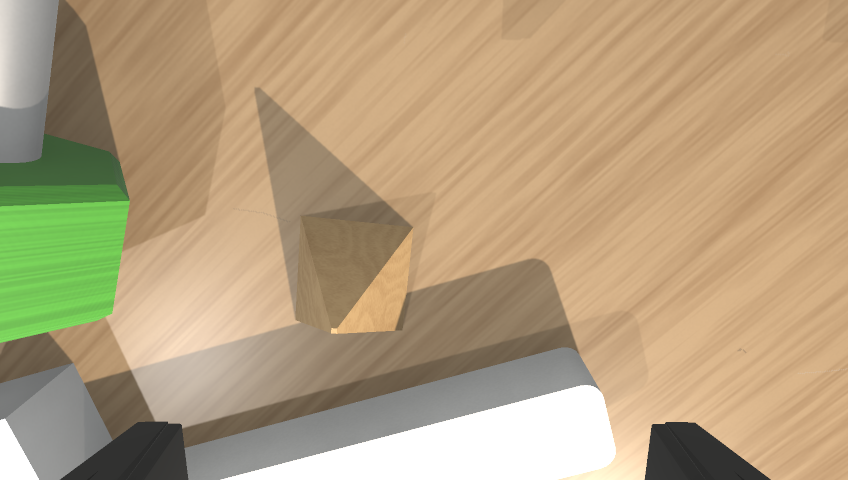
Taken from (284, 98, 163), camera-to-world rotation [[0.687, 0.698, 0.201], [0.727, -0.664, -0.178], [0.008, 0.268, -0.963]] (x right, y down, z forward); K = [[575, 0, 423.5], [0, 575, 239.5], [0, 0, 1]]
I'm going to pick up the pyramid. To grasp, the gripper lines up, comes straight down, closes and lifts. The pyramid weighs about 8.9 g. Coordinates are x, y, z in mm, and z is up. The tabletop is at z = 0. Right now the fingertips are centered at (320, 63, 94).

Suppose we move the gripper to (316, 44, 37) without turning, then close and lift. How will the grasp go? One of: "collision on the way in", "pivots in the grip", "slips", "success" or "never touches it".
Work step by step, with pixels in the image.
Open fingertips: (214, 340) and (480, 340)
Their height above the table: 37 mm
Way in: clear.
The fingers overlap it by 2 mm from their tips.
Width at the pads: 3 mm
Once gripped, the pads press on it about 25° from head-on.
Weight: about 8.9 g
Center of mass: (348, 286), 0 mm horizontally from the middle of where it's gripped
The pads can hold that.
Answer: success
